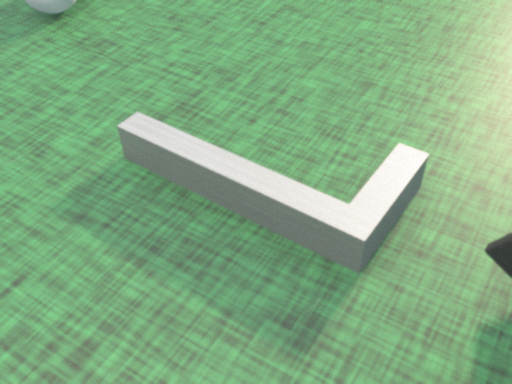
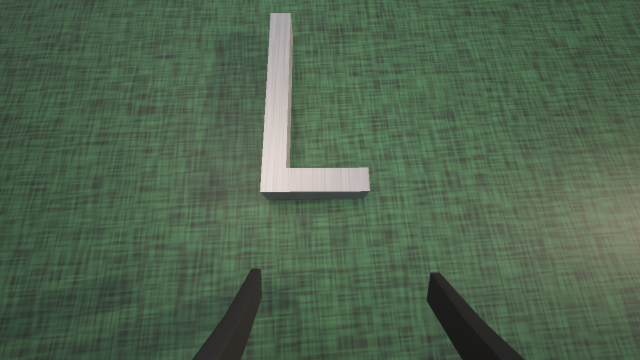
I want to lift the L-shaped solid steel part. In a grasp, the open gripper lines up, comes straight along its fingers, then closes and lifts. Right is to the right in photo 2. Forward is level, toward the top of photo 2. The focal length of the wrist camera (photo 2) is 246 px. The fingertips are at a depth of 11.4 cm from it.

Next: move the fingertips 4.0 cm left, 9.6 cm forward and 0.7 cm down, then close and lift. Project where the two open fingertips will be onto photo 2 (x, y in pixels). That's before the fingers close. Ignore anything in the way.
[207, 107] and [337, 111]

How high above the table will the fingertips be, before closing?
2.8 cm

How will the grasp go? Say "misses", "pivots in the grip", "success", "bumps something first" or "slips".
misses

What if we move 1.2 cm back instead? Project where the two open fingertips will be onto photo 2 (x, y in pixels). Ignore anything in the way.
[259, 312] and [431, 315]

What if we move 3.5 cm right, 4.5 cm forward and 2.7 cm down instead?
[331, 199] and [455, 202]
